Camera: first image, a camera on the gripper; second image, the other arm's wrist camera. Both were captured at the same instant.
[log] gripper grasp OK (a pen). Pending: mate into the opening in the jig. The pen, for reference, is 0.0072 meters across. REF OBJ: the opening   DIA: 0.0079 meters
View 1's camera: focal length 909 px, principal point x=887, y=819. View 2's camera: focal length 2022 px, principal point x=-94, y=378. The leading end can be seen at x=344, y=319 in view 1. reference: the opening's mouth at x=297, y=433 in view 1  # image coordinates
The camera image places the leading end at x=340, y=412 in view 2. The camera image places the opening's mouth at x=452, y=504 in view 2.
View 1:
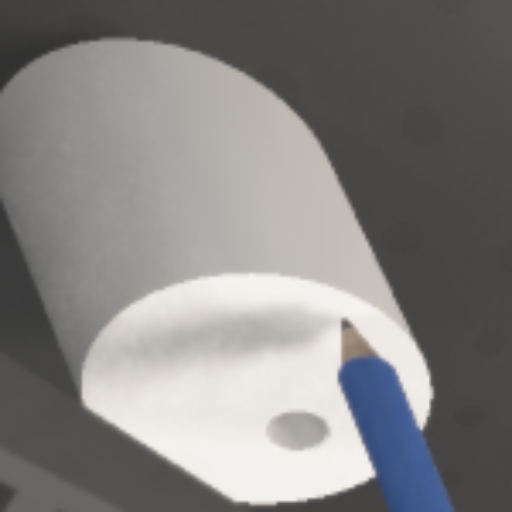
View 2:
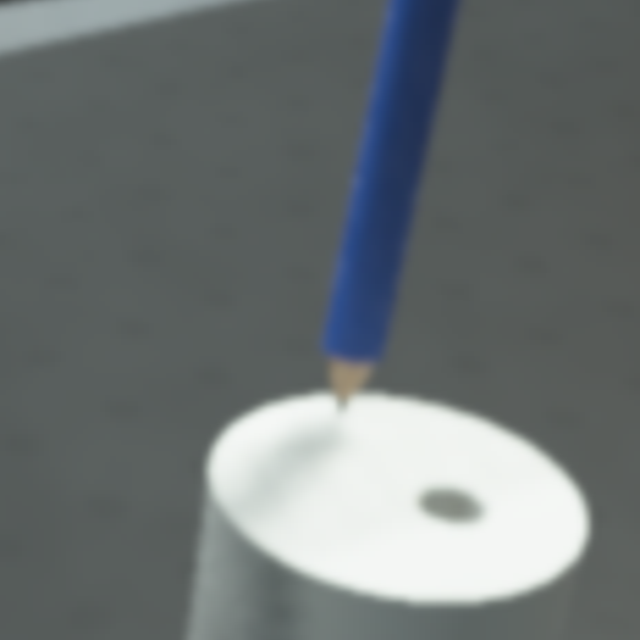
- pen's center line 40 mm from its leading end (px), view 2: x=403, y=106
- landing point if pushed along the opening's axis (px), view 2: x=340, y=413
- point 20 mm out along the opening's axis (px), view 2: x=484, y=347
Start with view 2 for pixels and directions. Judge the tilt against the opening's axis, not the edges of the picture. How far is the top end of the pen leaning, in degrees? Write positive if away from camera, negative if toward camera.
-3°
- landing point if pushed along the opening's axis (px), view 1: x=344, y=318
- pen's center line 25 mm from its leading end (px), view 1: x=410, y=481
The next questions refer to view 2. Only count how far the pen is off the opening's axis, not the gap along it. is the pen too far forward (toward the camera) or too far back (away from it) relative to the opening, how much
too far back, 15.9 mm
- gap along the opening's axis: 0.2 mm
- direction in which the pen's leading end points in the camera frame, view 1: [-0.41, -0.90, 0.13]
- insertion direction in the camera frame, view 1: [-0.46, -0.87, 0.16]
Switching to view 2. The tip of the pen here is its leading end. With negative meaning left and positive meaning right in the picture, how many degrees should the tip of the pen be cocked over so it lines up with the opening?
2°
